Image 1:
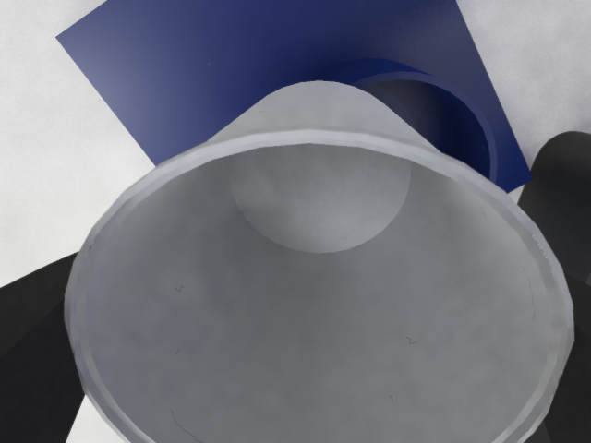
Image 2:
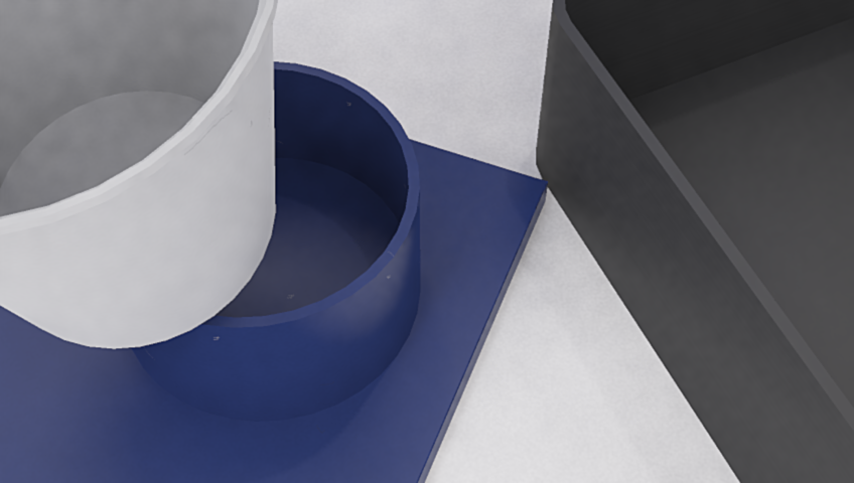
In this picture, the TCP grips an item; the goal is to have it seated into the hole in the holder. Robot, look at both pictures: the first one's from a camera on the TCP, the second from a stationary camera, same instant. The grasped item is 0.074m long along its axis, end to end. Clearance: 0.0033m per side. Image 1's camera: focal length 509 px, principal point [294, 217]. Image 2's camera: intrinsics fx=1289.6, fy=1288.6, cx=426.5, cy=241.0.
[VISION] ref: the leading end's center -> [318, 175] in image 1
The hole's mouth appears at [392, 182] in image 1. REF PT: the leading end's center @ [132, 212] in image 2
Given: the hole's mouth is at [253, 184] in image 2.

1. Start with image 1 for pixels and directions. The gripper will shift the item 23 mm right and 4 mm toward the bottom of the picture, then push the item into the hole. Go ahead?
No. Tilt the item's rear end 8° right and 6° toward the top of the picture, pivoting on its leading end. Then make that move, and guide it straight in.
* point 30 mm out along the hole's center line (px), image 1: [424, 221]
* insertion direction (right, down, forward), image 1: [-0.09, -0.39, 0.92]
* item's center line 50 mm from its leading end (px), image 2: [46, 65]
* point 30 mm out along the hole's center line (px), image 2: [234, 79]
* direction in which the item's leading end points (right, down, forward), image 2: [0.05, 0.42, 0.91]
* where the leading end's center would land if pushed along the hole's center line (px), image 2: [136, 227]
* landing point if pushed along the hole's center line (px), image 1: [316, 169]
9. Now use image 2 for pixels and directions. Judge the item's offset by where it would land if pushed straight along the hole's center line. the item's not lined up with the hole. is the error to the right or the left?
to the left
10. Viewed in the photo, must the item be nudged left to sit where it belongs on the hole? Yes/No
No
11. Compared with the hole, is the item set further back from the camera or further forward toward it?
Further forward
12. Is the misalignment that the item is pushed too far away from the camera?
No
